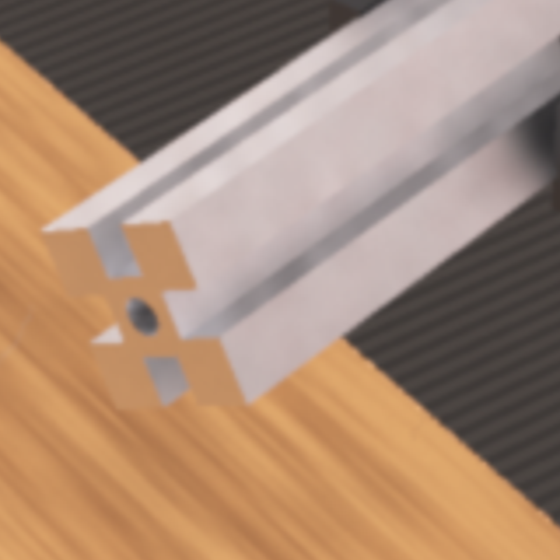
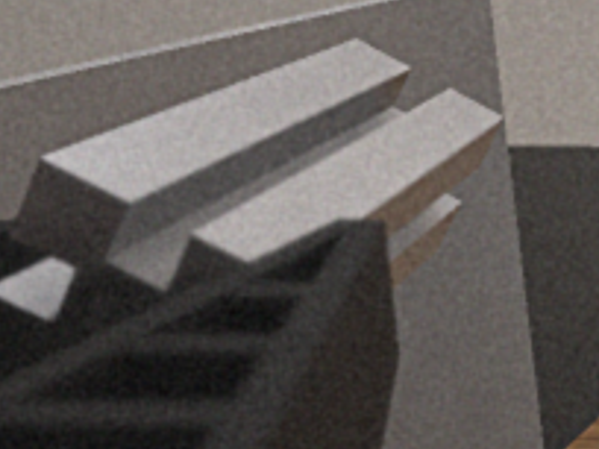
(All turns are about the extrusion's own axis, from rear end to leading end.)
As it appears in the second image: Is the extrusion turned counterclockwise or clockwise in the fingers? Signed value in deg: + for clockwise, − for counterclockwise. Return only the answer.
+30
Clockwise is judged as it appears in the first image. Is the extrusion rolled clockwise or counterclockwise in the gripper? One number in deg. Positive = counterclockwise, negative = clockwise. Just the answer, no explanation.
+30
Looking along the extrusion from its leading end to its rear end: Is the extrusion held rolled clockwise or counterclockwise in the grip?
counterclockwise
